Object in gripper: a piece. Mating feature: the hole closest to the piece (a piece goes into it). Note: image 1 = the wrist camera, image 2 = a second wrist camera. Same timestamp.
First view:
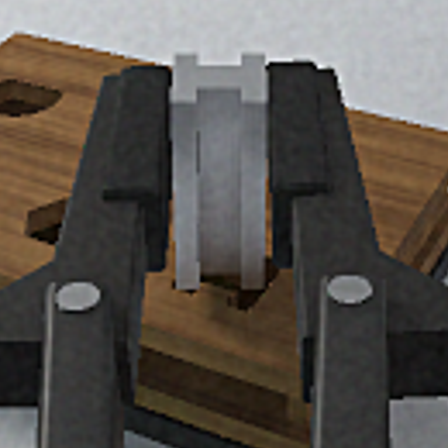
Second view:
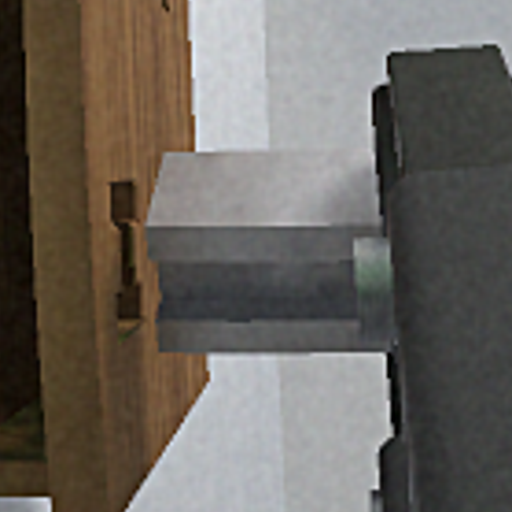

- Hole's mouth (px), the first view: (229, 273)
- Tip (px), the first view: (220, 261)
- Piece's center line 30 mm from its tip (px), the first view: (219, 91)
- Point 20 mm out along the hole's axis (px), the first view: (224, 165)
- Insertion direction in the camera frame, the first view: [0.03, 0.84, 0.54]
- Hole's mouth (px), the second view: (128, 257)
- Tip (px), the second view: (161, 250)
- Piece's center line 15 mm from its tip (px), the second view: (333, 249)
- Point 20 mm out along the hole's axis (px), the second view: (354, 246)
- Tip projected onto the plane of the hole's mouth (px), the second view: (124, 251)
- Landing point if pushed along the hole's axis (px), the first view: (221, 278)
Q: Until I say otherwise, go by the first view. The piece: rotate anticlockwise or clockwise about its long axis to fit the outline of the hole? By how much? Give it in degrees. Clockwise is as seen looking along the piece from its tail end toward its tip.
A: Clockwise, 28.2°
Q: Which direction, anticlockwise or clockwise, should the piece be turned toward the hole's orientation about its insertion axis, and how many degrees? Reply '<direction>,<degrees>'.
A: clockwise,28.2
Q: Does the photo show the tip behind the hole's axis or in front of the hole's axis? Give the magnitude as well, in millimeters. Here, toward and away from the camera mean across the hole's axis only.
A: In front, 1 mm
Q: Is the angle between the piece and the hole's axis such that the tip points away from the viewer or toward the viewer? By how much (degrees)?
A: Away, 1.2°
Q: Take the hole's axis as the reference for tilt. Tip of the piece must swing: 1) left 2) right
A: 2
